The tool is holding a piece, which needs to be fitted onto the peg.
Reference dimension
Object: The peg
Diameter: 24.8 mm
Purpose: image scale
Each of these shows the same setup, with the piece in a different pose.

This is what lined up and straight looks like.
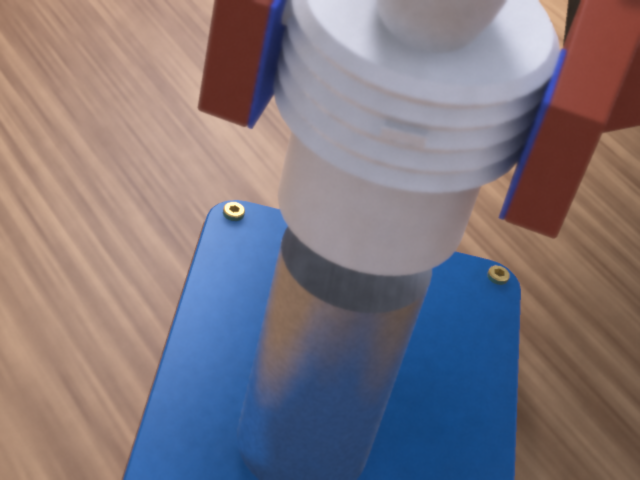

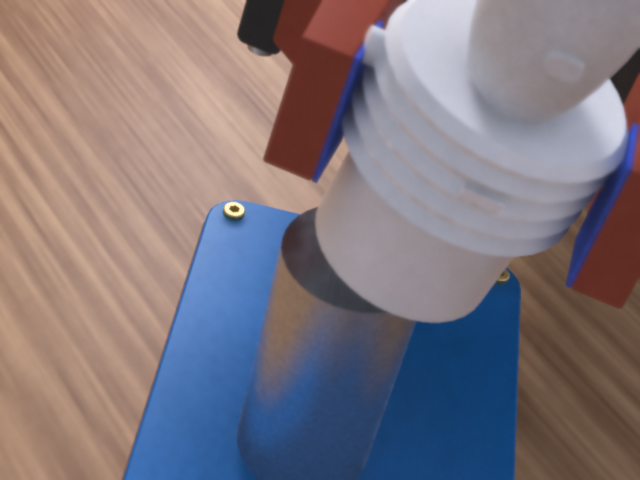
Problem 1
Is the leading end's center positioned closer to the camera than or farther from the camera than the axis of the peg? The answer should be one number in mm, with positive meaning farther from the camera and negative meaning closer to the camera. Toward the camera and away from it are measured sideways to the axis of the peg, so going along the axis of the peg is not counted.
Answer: -1.5
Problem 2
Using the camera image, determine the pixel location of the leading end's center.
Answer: (401, 248)
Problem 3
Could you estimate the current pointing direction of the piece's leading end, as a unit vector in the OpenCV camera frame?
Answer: [-0.37, 0.65, 0.66]
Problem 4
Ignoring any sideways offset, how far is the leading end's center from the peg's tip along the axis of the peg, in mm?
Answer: 5.7 mm

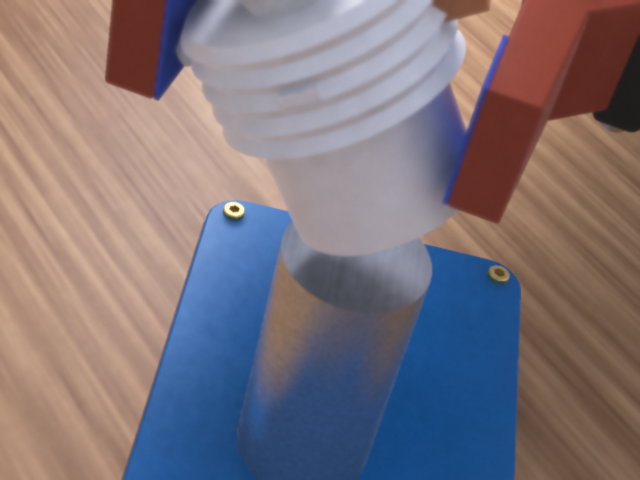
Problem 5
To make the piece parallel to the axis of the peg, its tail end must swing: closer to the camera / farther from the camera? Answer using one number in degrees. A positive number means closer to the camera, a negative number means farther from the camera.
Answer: 3
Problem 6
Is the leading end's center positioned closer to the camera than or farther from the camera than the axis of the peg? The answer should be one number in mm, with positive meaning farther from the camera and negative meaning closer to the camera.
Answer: -0.3
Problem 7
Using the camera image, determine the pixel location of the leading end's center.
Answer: (387, 196)
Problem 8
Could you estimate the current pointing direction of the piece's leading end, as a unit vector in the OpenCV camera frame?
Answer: [0.35, 0.78, 0.52]
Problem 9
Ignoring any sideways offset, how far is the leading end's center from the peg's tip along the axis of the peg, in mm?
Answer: 13.9 mm

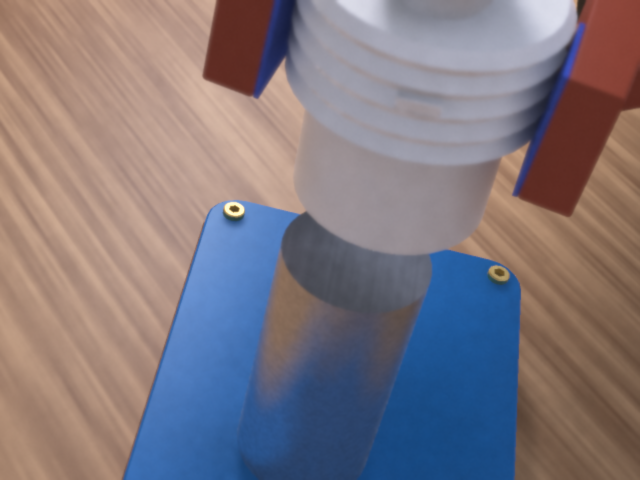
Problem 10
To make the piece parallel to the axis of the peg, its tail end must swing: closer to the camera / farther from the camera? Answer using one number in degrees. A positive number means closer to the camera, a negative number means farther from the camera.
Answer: 0
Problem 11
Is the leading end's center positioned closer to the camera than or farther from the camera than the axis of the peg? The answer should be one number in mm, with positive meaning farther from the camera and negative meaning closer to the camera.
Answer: -0.8
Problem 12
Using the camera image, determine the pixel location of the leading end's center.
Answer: (389, 189)
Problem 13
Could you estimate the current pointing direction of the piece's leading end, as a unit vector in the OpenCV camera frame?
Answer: [-0.15, 0.73, 0.67]
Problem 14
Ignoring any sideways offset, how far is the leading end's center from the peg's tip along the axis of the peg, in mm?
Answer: 15.9 mm

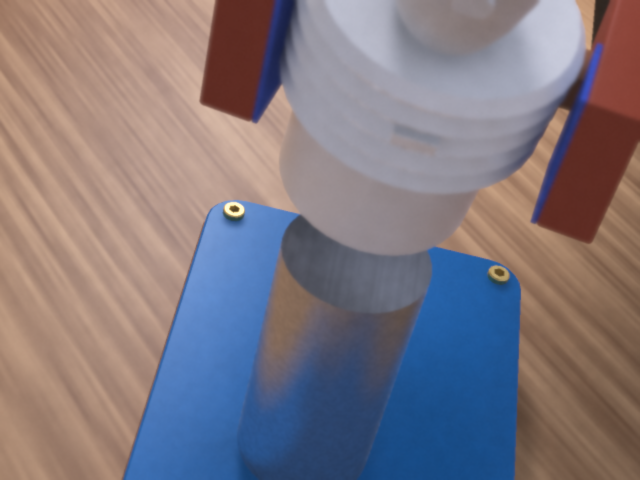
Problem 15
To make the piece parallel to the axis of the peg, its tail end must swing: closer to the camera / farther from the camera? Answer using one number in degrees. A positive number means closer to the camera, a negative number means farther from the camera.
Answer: -10
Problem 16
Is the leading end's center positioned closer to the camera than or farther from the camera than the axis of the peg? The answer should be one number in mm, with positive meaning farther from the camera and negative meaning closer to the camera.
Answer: -2.1
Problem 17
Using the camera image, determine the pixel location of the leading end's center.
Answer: (375, 174)
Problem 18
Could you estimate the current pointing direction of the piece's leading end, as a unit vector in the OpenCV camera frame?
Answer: [-0.22, 0.57, 0.79]
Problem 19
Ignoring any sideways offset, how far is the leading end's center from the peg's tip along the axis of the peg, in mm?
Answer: 18.8 mm

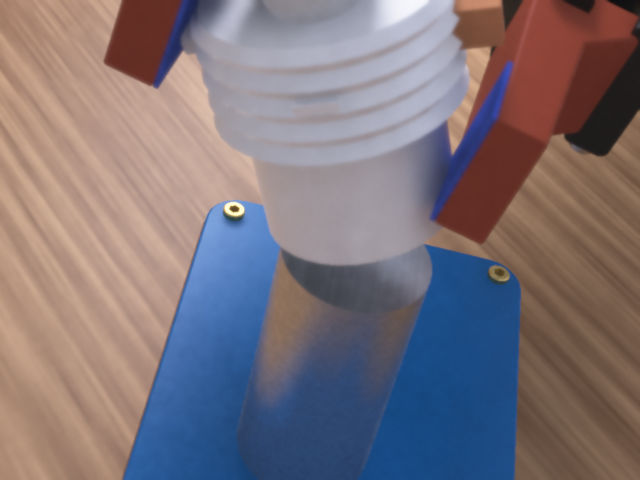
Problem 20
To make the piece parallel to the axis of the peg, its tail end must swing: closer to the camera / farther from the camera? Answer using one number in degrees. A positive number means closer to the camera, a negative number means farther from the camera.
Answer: 3
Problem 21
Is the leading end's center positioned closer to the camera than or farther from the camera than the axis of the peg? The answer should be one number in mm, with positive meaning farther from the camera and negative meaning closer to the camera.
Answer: -1.2
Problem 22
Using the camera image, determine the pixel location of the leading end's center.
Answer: (362, 206)
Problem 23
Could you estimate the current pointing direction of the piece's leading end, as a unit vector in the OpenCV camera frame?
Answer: [0.17, 0.79, 0.58]
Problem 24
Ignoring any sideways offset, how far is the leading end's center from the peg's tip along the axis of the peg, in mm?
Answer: 11.3 mm

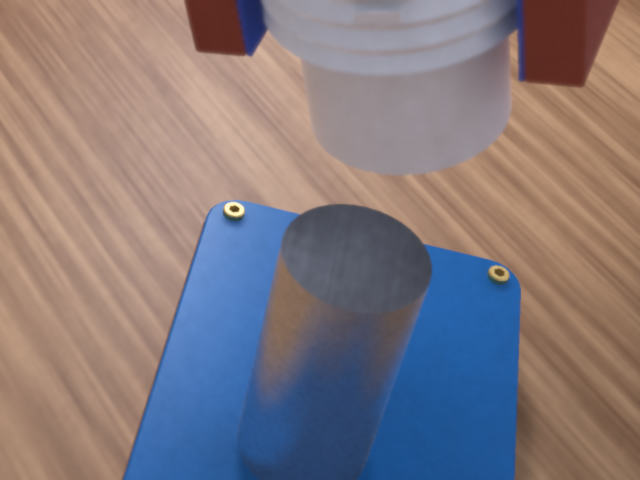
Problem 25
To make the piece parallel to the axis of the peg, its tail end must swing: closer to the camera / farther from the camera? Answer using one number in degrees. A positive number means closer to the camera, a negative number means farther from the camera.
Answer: -4
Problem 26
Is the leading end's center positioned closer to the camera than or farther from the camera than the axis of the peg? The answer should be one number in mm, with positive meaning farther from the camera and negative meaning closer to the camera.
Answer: 2.5
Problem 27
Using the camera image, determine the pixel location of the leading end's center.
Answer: (410, 110)
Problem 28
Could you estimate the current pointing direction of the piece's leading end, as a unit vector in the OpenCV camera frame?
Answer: [0.12, 0.72, 0.68]
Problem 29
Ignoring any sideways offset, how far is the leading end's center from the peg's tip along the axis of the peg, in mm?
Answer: 28.6 mm

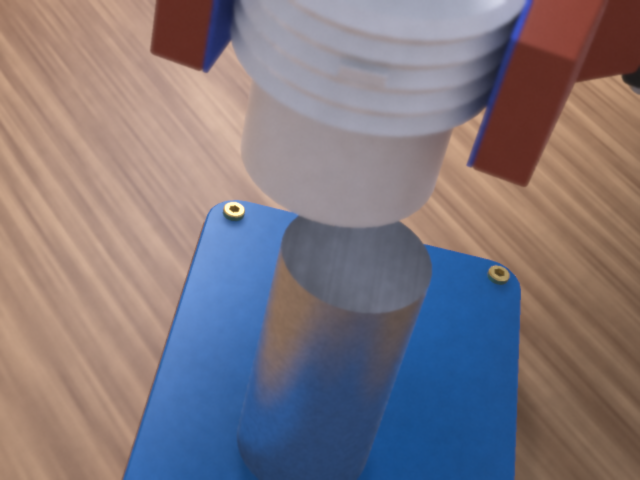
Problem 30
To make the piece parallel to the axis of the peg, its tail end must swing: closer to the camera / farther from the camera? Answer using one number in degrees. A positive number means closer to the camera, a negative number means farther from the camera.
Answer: -1
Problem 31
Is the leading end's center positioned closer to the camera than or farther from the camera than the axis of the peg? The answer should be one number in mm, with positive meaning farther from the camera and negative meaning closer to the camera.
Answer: -2.9
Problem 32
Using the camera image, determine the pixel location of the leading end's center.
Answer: (338, 159)
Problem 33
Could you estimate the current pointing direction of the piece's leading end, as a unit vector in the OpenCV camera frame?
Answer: [-0.17, 0.71, 0.69]
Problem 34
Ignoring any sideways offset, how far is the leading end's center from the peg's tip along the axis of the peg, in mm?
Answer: 20.5 mm
